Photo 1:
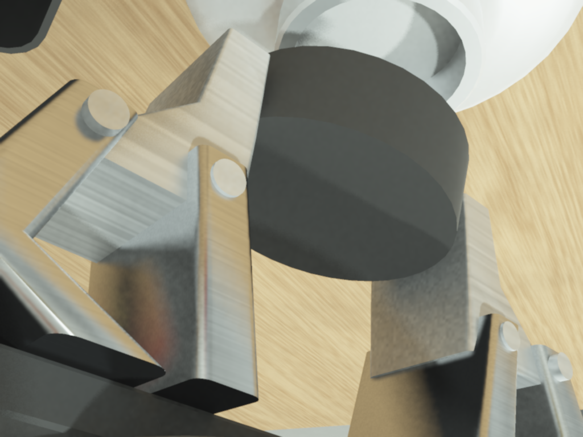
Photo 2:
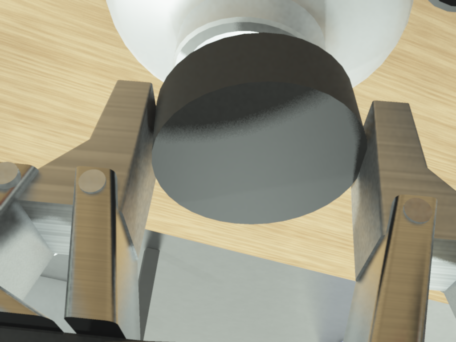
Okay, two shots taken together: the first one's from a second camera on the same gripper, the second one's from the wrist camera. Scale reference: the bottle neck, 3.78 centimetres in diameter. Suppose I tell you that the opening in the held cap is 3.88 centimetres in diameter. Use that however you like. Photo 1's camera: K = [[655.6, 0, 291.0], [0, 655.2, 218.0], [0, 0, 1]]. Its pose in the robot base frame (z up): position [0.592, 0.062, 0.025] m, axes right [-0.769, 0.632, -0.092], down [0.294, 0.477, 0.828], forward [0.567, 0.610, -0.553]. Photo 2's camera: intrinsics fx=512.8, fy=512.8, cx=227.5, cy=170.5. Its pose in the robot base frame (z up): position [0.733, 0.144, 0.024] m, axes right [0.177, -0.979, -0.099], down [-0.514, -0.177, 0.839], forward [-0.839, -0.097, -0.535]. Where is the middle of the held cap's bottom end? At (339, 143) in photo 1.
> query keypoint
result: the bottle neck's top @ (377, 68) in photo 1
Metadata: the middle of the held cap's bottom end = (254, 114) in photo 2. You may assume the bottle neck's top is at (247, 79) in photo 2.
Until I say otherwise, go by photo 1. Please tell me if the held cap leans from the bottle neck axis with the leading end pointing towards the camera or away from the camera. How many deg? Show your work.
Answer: If it were straight, the held cap would be seen about 50° from end-on
It's seen about 51° from end-on
Its tail end leans 51 - 50 = 1° away from the camera, so its leading end points towards the camera
Answer: Towards, 1 degree
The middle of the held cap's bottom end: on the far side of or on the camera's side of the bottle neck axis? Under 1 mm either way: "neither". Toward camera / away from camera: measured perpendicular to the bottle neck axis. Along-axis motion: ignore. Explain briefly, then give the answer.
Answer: Photo 1: leading end at (339, 143), bottle neck at (377, 68)
Photo 2: leading end at (254, 114), bottle neck at (247, 79)
Let g be the gap along the axis, d the offset away from photo 1's camera, and s the offset to the right in photo 1
s ≈ -6.0 mm
In photo 1 it looks 12.5 mm out along the axis: 0.68 g + 0.73 d + 0.03 s = 12.5
In photo 2 it looks 7.5 mm out along the axis: 0.74 g - 0.47 d + 0.48 s = 7.5
Solving: g = 15.7 mm, d = 2.7 mm
Answer: Far side
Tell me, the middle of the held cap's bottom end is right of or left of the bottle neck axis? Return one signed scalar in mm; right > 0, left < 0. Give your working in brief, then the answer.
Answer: Leading end at (339, 143), bottle neck at (377, 68)
Gap along the axis ≈ 15.8 mm
Pushed straight on, it lands at (343, 78)
Its miss has a component of 33.0 px left
Scale that way ≈ 5.51 px/mm
Offset = 33.0 / 5.51 = 6.0 mm
Answer: -6.0
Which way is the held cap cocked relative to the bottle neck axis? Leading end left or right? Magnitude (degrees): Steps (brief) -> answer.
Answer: Leading end at (339, 143)
10 mm back along its center line: (325, 189)
If it were straight, that would be at (336, 190)
The difference has a component of 11.0 px left
At about 6.14 px/mm, that's 11.0 / 6.14 = 1.8 mm
Its tail end leans asin(1.8 / 10) = 10° that way, so its leading end points right
Answer: Right, 10 degrees
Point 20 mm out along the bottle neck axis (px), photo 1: (375, 154)
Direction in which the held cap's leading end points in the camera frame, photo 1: [0.27, -0.81, 0.52]
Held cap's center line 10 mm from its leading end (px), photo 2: (257, 148)
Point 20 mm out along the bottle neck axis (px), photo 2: (240, 145)
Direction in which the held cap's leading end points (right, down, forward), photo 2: [-0.03, -0.77, 0.64]
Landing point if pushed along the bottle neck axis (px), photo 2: (259, 62)
